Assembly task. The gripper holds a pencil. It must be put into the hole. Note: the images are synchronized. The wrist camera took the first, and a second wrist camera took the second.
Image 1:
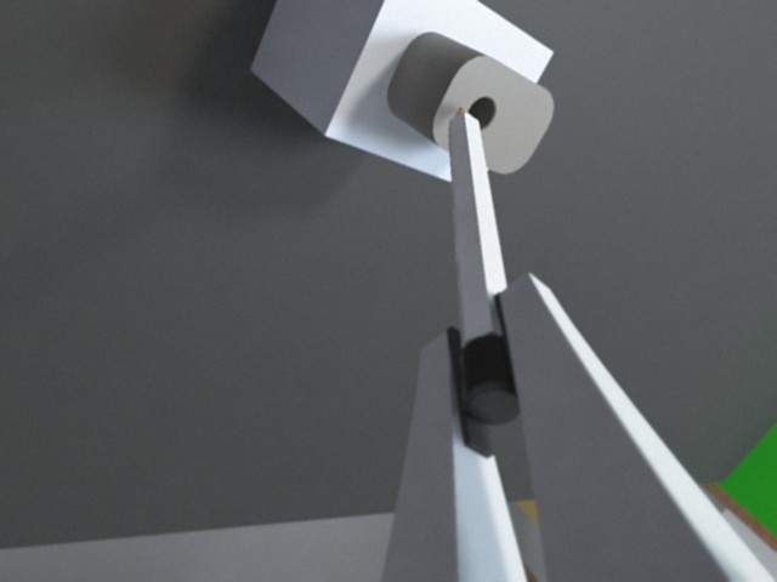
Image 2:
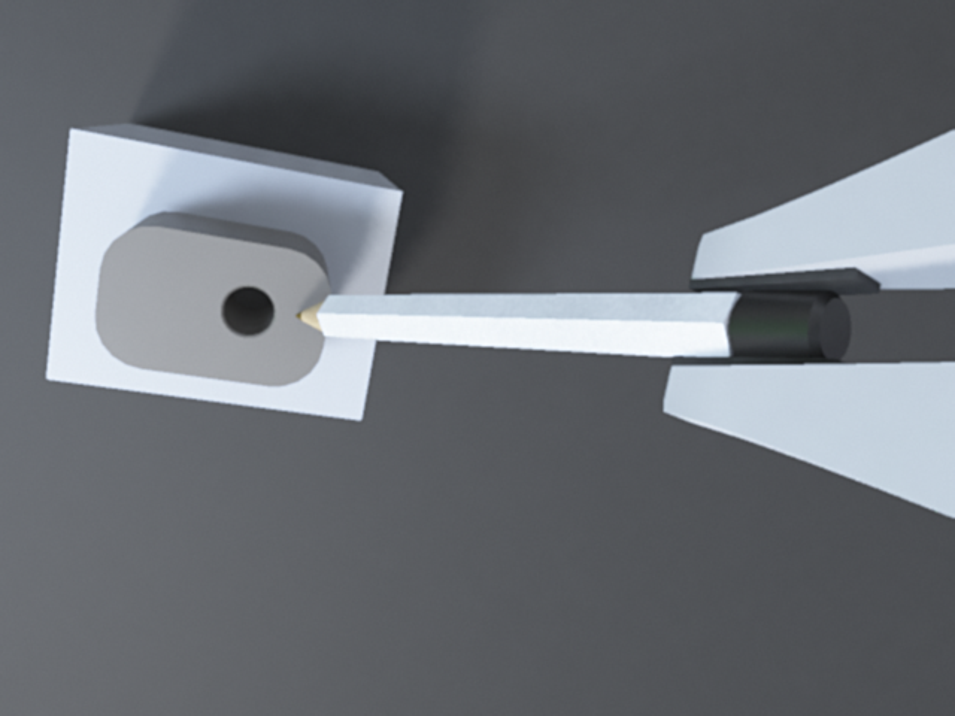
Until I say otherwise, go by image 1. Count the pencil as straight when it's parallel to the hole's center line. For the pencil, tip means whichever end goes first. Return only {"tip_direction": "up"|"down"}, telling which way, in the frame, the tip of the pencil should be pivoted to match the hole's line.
{"tip_direction": "down"}
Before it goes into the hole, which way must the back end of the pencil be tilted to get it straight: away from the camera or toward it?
The back end must be tilted 28.6° away from the camera.
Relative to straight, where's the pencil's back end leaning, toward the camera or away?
It's leaning toward the camera.
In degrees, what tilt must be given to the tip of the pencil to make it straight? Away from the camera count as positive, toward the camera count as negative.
-28.6°
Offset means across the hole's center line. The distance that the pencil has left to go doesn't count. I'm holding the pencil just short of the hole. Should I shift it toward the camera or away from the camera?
I should shift it away from the camera.
